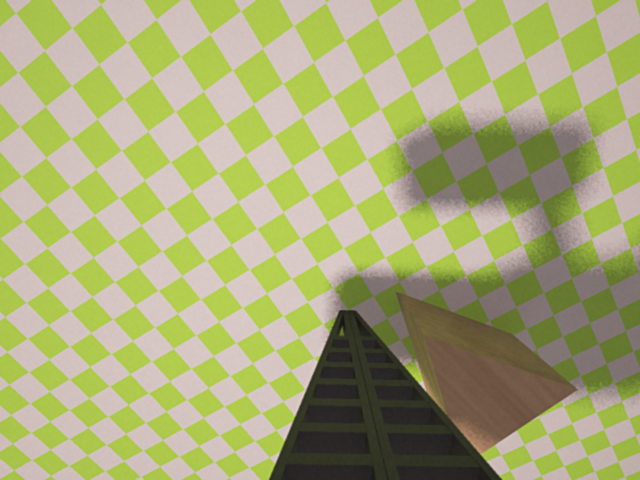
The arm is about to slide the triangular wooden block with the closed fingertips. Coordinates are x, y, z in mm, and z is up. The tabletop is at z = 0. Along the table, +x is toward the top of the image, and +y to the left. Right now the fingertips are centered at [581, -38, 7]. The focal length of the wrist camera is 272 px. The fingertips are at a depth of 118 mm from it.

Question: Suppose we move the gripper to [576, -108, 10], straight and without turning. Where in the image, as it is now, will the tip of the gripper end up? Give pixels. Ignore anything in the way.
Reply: [511, 330]

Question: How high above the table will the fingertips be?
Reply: 10 mm

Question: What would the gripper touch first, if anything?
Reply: The triangular wooden block
